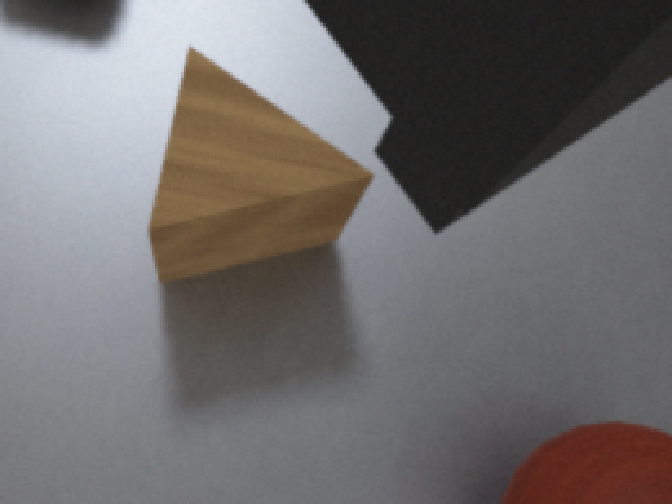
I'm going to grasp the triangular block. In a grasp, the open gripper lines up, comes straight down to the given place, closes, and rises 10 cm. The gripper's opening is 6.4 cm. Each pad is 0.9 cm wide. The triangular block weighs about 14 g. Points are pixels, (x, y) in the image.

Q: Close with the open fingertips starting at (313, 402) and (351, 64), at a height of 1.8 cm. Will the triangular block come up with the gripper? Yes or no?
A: Yes
